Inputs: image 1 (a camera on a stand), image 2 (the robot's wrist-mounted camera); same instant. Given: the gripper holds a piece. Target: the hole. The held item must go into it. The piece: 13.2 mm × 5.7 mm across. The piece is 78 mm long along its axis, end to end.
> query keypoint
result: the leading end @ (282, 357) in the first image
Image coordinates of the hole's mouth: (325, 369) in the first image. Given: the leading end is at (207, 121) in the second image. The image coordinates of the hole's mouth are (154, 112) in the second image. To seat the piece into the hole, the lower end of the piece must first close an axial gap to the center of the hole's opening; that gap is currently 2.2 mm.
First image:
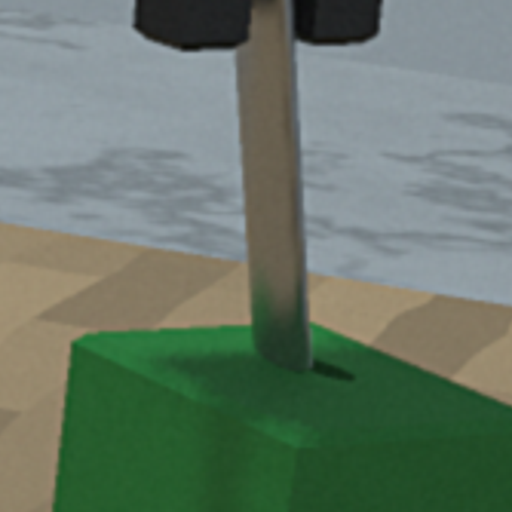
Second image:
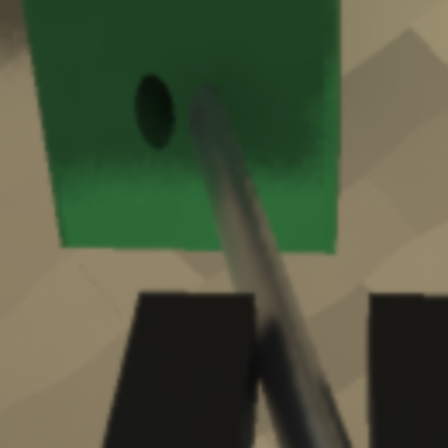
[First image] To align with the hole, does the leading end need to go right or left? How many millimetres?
Right, 6.5 mm
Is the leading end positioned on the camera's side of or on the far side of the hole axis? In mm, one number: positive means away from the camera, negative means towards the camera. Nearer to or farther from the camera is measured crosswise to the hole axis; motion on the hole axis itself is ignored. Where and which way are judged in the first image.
-5.1
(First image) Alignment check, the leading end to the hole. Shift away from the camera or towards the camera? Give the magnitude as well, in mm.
Away, 5.1 mm
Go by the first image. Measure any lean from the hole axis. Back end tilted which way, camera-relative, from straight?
Toward the camera.
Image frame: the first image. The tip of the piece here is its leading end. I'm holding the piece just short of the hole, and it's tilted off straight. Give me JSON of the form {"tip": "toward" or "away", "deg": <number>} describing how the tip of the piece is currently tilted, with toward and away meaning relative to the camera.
{"tip": "away", "deg": 15}
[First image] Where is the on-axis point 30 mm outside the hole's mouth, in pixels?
(352, 173)
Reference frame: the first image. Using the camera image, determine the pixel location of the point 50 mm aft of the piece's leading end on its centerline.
(264, 46)
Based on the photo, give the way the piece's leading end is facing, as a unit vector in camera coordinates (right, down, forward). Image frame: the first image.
[0.13, 0.83, 0.54]
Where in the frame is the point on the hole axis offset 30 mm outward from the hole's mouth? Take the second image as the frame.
(109, 244)
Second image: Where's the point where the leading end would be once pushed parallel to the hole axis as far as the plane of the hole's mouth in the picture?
(209, 113)
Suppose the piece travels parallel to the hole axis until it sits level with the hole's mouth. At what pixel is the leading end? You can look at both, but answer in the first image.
(280, 371)
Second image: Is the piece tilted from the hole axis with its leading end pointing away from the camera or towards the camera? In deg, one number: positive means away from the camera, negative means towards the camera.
11
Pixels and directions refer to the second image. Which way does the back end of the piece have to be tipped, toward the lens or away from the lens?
Away from the lens
